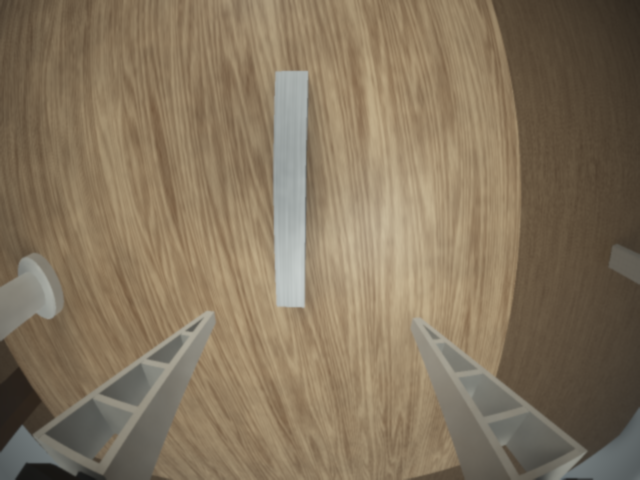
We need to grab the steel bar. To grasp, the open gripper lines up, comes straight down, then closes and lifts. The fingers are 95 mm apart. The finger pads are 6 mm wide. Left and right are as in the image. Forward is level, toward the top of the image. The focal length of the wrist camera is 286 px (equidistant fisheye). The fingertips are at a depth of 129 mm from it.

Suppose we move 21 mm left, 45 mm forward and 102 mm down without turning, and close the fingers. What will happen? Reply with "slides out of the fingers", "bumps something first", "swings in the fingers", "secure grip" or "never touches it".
secure grip

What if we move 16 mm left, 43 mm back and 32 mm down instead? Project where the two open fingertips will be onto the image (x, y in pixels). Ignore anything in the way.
[218, 343] and [363, 350]

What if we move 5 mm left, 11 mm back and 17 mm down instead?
[218, 317] and [391, 323]

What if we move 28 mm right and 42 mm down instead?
[281, 281] and [434, 283]

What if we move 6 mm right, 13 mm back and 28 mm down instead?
[243, 311] and [405, 315]

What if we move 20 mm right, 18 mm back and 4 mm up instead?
[256, 353] and [443, 352]

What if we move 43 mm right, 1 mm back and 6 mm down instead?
[304, 314] and [479, 311]

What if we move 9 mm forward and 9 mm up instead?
[205, 310] and [420, 317]
